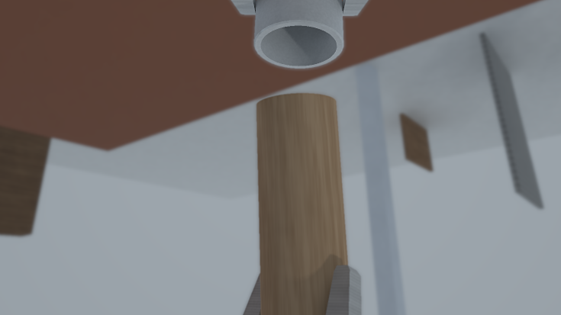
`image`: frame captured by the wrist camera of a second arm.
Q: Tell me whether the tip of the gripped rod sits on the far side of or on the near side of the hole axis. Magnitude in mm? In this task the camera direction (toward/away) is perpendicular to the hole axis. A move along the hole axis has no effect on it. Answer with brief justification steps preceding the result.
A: Tip at (296, 104), hole at (298, 47)
Gap along the axis ≈ 19.7 mm
Pushed straight in, it lands at (297, 43)
Its miss has a component of 4.4 px to the near side
Scale that way ≈ 1.81 px/mm
Offset = 4.4 / 1.81 = 2.4 mm
Answer: Near side, 2.4 mm
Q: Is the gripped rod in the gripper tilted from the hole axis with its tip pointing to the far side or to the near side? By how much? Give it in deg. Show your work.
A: If it were straight, the gripped rod would be seen about 66° from end-on
It's seen about 75° from end-on
Its back end leans 75 - 66 = 9° to the far side, so its tip points to the near side
Answer: Near side, 9°
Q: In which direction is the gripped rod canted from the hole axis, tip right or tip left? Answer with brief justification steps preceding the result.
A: Tip at (296, 104)
50 mm back along its center line: (305, 301)
If it were straight, that would be at (293, 304)
The difference has a component of 12.3 px right
At about 4.23 px/mm, that's 12.3 / 4.23 = 2.9 mm
Its back end leans asin(2.9 / 50) = 3° that way, so its tip points left
Answer: Left
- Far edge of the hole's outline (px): (298, 66)
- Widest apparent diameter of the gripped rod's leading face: 81 px
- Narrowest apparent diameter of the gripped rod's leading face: 21 px
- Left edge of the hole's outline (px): (260, 47)
